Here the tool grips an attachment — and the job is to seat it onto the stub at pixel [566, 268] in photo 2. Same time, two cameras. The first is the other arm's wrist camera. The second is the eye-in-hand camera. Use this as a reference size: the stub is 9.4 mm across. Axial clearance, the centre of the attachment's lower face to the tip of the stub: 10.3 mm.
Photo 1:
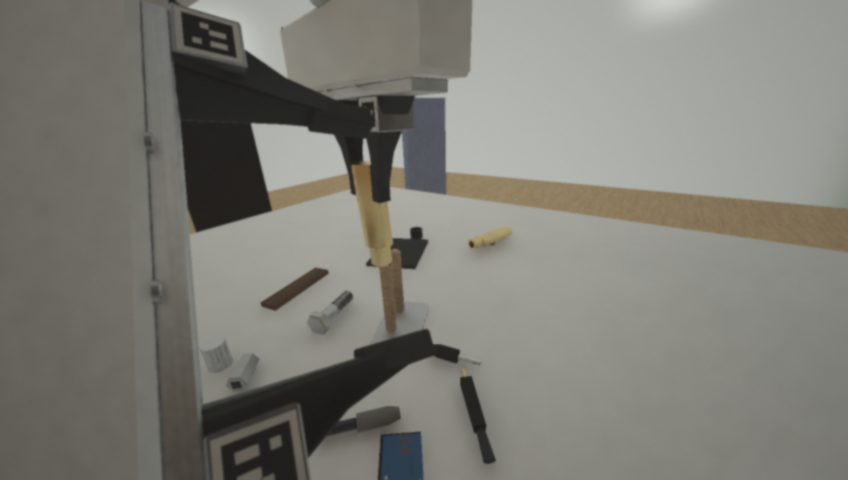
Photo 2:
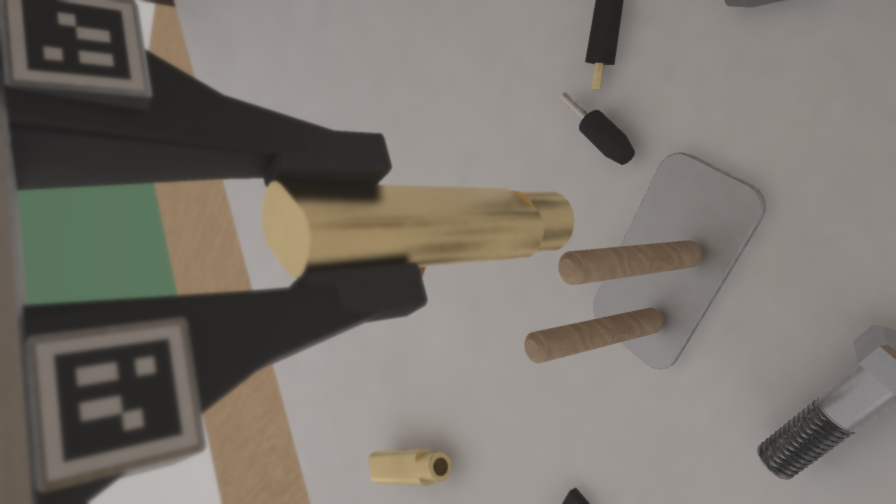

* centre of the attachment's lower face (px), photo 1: (381, 261)
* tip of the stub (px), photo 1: (384, 265)
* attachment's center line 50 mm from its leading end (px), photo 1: (371, 195)
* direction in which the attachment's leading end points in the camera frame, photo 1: [0.09, 0.91, 0.42]
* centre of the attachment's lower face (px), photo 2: (550, 221)
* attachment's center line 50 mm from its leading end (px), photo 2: (386, 225)
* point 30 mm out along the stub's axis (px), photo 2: (483, 278)
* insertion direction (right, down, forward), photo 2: [0.80, -0.07, 0.60]
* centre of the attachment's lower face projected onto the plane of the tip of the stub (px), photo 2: (577, 220)
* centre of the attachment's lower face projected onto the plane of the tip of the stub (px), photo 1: (383, 273)
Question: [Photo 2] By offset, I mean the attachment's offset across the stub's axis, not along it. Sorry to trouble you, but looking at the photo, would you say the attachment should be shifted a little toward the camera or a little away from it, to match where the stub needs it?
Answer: away
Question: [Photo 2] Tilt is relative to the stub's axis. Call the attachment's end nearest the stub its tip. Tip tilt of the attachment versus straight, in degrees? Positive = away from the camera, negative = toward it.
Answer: +3°
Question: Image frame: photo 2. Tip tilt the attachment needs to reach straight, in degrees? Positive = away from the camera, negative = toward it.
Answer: -3°
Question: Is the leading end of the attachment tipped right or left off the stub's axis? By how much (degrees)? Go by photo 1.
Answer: right, 3°
